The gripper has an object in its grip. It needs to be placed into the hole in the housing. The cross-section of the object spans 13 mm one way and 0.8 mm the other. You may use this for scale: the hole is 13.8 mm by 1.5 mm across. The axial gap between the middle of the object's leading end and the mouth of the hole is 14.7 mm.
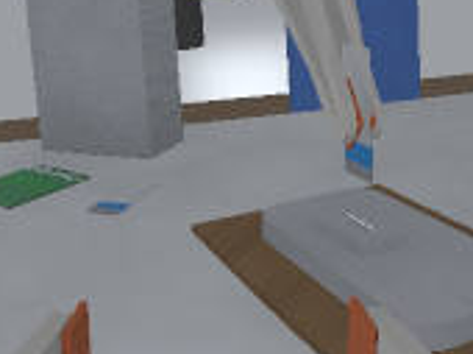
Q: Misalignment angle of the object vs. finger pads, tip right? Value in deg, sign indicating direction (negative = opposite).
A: 0.0
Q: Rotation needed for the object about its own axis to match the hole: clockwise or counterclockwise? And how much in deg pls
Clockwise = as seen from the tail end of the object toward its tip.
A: Unclear from this view: somewhere between 7.0 degrees clockwise and 21.0 degrees counterclockwise. I'd look again from closer, or from another side.
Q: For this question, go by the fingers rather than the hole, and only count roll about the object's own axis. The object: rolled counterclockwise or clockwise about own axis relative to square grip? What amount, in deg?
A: Unclear from this view: probably between 2.0 degrees clockwise and 26.0 degrees counterclockwise. A closer look or another angle would help.
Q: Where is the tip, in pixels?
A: [358, 176]
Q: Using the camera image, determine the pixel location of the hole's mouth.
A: [359, 223]
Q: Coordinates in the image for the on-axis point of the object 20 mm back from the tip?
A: [357, 105]
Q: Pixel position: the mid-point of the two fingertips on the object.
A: [362, 137]
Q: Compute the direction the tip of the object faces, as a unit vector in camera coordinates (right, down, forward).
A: [0.06, 0.98, 0.18]
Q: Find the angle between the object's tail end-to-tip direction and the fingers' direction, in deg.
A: 44.3
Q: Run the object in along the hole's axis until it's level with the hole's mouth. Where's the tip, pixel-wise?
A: [359, 226]
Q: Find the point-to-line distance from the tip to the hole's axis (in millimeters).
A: 2.2
